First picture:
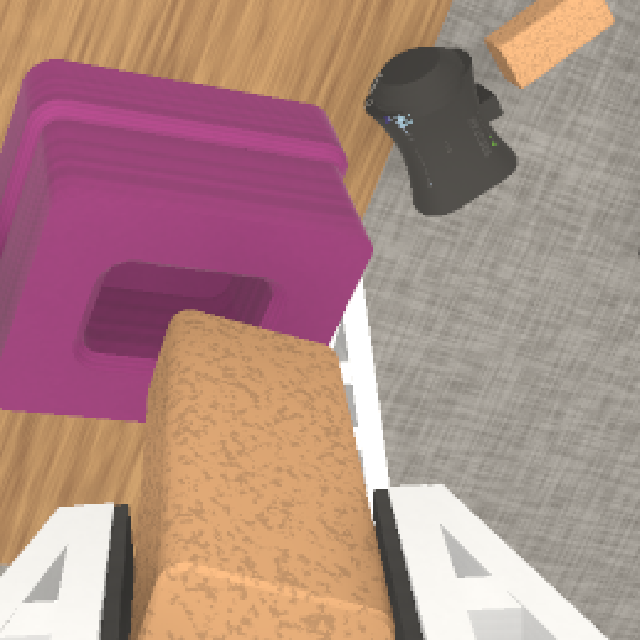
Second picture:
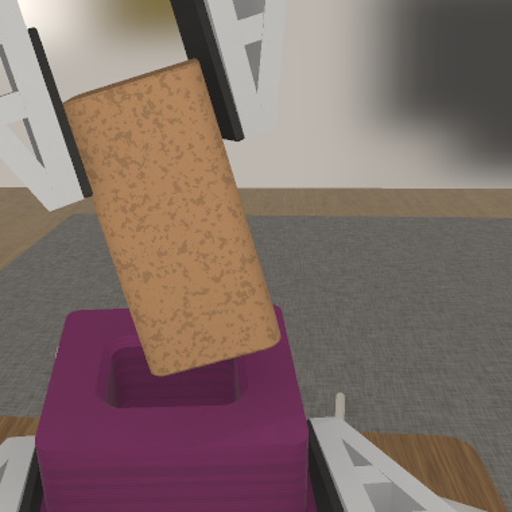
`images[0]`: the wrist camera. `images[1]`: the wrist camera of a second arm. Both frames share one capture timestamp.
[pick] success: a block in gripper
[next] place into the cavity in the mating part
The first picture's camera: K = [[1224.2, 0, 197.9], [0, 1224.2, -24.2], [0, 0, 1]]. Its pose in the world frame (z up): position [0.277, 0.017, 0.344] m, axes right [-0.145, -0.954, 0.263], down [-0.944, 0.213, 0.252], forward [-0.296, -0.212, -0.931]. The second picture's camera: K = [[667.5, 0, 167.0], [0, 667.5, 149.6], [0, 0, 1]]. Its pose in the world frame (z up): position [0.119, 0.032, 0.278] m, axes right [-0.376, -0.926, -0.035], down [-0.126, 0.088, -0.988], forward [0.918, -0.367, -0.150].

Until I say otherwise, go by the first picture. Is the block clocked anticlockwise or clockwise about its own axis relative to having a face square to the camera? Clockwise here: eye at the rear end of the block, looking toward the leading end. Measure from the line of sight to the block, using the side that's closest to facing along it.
Clockwise
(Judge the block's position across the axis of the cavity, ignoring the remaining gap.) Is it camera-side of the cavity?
No.
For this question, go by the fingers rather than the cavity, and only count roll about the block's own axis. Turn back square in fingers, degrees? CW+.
-20°
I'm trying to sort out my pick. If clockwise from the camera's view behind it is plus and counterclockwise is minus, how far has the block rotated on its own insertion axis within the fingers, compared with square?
20°
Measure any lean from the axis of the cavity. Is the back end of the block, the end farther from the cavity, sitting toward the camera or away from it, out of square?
Toward the camera
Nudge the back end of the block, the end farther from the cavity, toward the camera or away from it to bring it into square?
Away from it
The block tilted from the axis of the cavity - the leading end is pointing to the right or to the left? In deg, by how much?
Right, 7°
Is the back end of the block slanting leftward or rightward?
It slants leftward.
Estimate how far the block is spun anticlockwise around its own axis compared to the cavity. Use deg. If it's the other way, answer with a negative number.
1
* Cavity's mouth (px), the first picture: (180, 324)
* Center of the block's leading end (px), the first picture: (242, 377)
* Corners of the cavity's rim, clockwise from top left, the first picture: (112, 267), (282, 289), (243, 376), (78, 359)
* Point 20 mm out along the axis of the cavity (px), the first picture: (216, 481)
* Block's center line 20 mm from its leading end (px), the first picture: (250, 499)
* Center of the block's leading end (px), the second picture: (215, 342)
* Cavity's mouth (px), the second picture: (172, 367)
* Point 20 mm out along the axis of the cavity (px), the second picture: (163, 248)
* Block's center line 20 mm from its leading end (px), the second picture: (172, 209)
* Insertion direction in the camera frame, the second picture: [0.06, 0.92, 0.39]
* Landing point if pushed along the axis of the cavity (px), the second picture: (216, 372)
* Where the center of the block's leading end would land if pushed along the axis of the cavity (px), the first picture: (232, 339)
